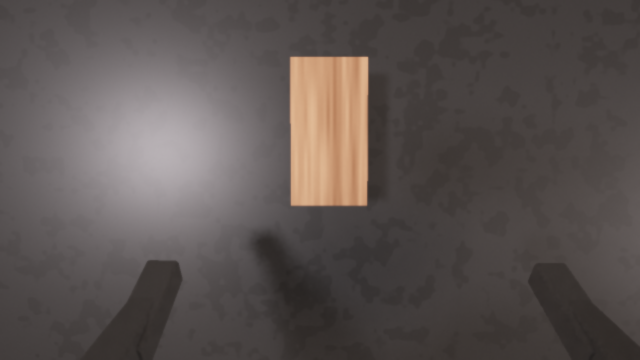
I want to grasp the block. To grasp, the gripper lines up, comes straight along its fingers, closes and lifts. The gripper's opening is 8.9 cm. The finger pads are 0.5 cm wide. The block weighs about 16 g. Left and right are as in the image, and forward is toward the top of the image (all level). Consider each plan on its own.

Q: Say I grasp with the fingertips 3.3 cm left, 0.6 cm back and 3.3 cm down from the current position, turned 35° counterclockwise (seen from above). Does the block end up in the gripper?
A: No.

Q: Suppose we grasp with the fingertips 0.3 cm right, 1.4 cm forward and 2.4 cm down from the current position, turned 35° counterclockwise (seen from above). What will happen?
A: It slips out of the fingers as they lift.

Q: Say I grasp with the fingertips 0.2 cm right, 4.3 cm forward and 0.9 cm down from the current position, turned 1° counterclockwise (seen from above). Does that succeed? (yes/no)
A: no
